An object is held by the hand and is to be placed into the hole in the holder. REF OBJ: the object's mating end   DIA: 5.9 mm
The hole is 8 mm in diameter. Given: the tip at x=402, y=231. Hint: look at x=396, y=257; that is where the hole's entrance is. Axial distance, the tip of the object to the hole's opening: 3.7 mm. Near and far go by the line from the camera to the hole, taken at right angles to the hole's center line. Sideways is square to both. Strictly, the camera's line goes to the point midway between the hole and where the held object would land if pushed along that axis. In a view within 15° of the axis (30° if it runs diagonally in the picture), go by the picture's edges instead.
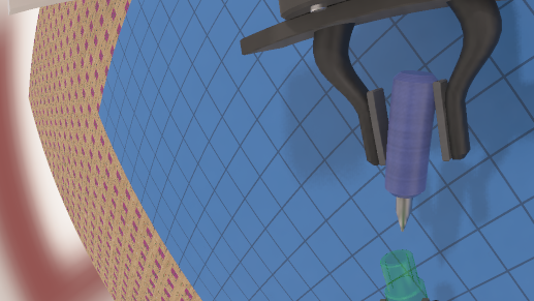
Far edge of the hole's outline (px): x=394, y=252
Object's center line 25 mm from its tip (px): x=406, y=165
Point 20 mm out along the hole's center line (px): x=382, y=203
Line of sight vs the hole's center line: 62.3°
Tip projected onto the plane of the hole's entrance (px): x=404, y=240
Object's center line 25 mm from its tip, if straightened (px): x=387, y=165
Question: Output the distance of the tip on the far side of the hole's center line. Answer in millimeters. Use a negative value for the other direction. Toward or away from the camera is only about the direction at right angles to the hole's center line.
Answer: +11.5
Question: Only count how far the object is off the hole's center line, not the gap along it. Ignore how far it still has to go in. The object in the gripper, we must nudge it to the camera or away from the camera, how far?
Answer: To the camera, 11.5 mm.
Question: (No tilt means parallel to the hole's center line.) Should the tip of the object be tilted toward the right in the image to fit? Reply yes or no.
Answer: yes
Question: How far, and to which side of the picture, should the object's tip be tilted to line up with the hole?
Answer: 14.1° to the right
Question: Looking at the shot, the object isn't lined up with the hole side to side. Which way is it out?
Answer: Right
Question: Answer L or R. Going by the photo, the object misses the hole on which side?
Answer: R
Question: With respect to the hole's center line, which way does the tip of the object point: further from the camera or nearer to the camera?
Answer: Further
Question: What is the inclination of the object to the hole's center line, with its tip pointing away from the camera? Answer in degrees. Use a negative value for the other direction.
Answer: +7.8
